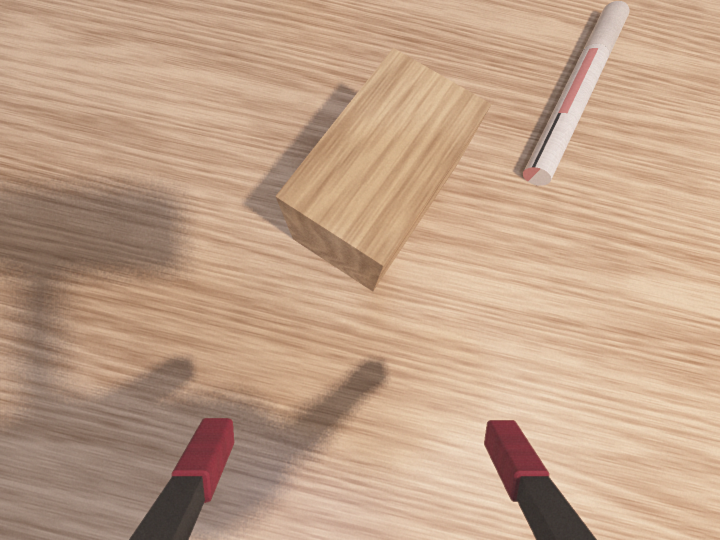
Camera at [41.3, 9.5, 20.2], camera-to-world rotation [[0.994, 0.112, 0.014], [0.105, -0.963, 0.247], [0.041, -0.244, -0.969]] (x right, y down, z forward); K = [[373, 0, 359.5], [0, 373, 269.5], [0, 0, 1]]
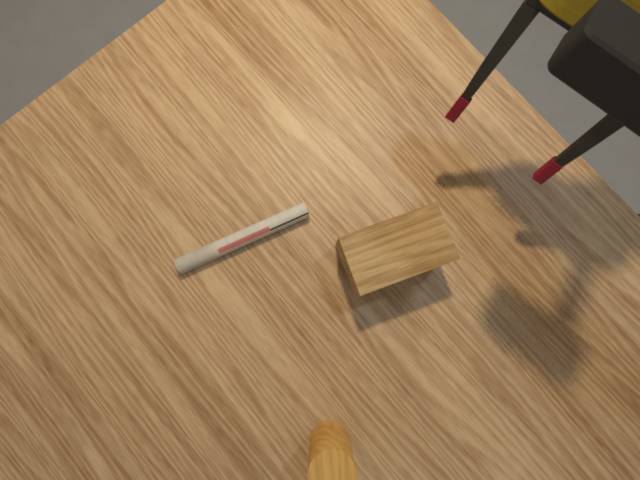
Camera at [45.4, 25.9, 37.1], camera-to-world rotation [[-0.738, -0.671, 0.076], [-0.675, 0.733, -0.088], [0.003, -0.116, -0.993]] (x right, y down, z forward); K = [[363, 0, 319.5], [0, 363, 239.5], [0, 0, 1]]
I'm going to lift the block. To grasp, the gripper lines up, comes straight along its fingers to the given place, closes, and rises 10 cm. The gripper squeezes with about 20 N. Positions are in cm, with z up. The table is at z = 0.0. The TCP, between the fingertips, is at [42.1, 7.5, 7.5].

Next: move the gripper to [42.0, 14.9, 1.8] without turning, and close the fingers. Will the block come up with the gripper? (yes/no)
no

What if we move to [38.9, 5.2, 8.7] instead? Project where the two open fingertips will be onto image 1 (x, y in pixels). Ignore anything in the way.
[85, 519] and [383, 518]

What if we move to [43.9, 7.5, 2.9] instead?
[307, 417] and [488, 418]
